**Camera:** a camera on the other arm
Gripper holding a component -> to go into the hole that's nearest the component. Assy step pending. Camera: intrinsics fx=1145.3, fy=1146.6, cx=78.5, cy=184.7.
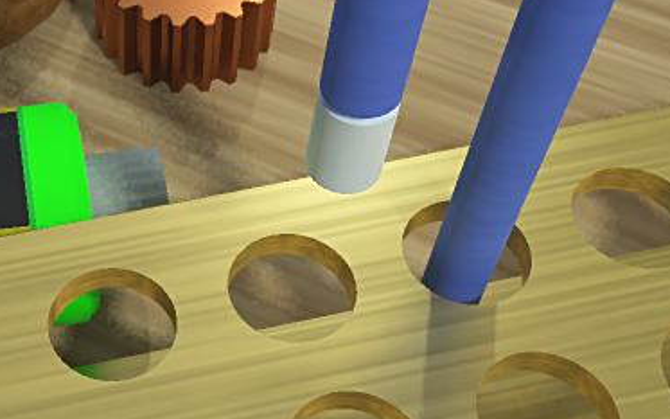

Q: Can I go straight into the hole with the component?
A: Yes. It's lined up and straight, so guide it straight in.
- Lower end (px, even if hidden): (341, 170)
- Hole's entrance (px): (291, 286)
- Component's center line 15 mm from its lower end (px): (365, 68)
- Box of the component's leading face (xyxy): [313, 148, 369, 192]
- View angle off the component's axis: 39.3°
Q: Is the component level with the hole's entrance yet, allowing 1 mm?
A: No
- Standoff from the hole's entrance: 26.4 mm
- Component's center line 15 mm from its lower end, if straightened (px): (364, 68)
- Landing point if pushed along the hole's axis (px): (310, 305)
